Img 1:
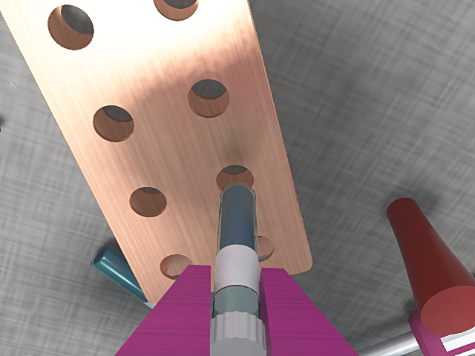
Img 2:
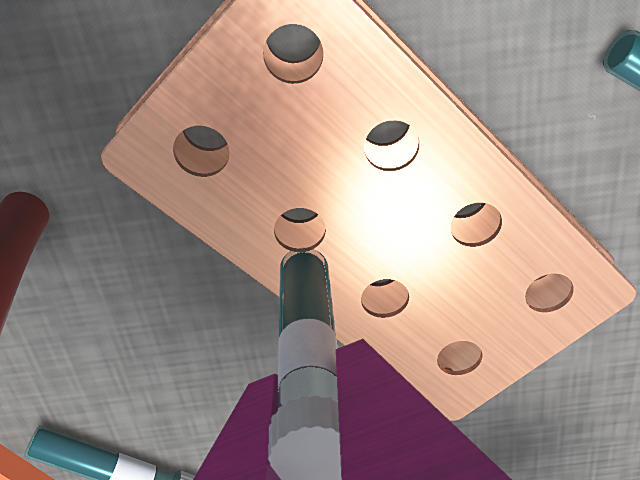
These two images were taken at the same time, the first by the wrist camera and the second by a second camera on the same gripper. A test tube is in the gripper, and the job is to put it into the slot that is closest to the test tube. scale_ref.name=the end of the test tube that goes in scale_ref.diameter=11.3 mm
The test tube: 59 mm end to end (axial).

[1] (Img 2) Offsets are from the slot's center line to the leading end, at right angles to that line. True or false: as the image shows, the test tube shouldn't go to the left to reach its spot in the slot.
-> False
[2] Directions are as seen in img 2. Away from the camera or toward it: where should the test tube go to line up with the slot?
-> Toward it
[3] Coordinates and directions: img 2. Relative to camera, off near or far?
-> Far
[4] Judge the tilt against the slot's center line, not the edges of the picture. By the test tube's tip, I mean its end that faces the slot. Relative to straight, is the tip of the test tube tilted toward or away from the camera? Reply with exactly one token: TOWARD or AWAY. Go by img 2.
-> AWAY
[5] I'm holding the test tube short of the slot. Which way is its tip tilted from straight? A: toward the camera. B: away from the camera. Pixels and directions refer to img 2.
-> B
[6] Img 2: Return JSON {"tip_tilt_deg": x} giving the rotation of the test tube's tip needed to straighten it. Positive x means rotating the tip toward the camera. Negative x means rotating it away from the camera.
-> {"tip_tilt_deg": 3}
